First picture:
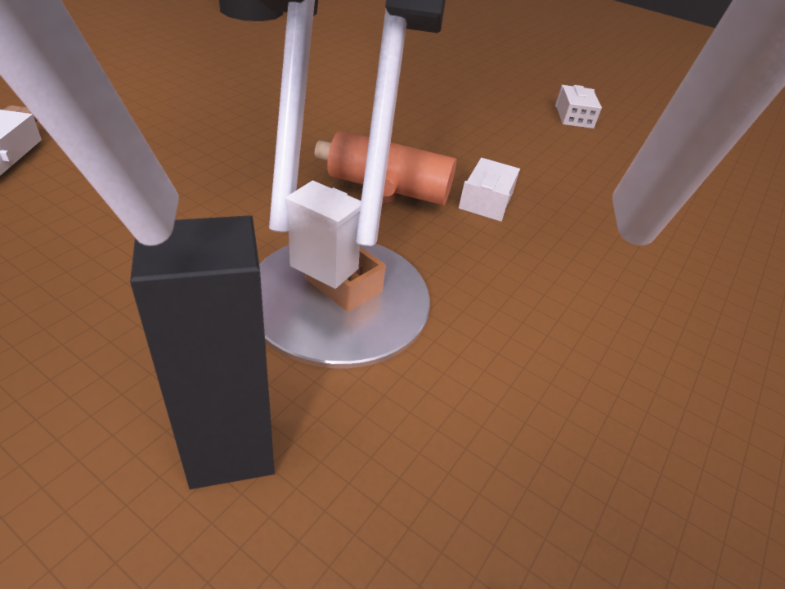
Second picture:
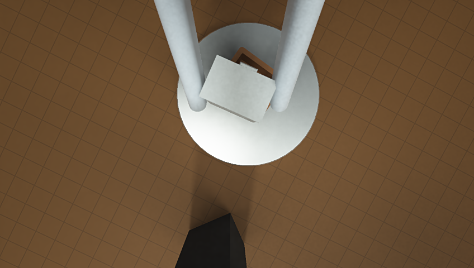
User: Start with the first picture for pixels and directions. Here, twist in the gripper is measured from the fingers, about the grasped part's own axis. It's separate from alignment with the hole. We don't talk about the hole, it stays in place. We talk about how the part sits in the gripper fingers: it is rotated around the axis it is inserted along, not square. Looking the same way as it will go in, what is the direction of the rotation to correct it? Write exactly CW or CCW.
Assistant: CCW
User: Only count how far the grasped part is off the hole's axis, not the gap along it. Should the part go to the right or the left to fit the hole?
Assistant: It should go to the right.
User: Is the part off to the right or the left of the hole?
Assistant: It's off to the left.
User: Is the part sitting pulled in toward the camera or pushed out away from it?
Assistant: Pulled in toward the camera, 7 mm.
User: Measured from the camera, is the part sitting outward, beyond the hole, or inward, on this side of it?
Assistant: Inward
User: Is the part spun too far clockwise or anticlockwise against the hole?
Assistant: anticlockwise
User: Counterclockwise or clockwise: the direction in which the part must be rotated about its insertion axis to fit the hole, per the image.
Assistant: clockwise
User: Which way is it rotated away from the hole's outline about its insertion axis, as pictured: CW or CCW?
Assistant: CCW
